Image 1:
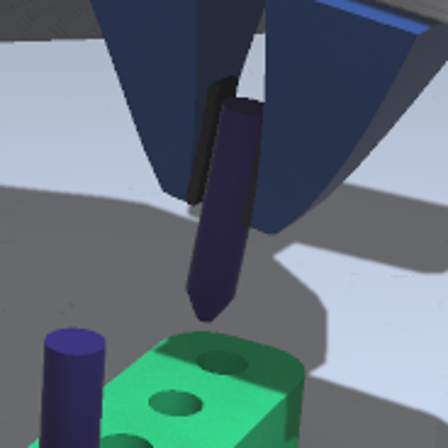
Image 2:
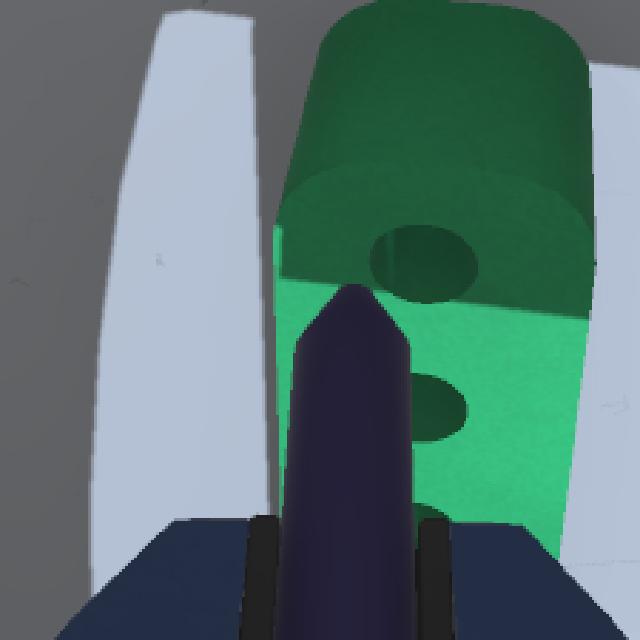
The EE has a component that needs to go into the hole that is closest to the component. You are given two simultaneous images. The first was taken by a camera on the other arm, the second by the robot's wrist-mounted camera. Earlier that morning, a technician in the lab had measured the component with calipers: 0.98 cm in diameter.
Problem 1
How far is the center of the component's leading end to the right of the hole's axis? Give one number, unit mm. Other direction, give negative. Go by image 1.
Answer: -4
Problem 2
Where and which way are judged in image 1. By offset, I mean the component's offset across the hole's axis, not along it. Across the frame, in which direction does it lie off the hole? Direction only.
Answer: left
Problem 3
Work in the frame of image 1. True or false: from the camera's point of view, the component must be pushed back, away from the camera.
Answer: False
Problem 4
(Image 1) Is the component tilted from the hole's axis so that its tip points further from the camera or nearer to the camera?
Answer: further
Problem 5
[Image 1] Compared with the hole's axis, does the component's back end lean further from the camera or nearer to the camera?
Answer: nearer
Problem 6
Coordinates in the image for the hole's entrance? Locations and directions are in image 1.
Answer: (222, 362)
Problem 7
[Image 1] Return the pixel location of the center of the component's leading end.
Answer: (204, 318)
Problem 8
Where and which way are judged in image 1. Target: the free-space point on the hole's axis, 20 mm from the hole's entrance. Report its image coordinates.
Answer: (230, 267)
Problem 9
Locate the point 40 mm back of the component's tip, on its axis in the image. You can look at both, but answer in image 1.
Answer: (244, 129)
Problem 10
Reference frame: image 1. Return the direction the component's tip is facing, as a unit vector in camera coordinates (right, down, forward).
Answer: [-0.18, 0.92, 0.34]
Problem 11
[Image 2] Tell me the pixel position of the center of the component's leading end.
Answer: (353, 298)
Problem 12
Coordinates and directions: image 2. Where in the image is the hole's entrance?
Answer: (423, 264)
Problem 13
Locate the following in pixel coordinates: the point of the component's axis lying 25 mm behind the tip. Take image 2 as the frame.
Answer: (346, 577)
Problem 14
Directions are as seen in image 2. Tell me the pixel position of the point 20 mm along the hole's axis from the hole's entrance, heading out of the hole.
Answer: (400, 459)
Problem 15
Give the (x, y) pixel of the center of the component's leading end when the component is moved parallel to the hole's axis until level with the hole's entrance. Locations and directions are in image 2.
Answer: (364, 238)
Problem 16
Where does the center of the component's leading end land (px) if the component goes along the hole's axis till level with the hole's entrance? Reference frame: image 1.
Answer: (202, 350)
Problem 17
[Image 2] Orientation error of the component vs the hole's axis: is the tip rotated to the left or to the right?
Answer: left
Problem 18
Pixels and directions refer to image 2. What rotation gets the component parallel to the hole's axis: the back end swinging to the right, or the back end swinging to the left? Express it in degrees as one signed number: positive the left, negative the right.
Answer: +6
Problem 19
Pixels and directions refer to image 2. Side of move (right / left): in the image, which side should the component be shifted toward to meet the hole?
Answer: Right
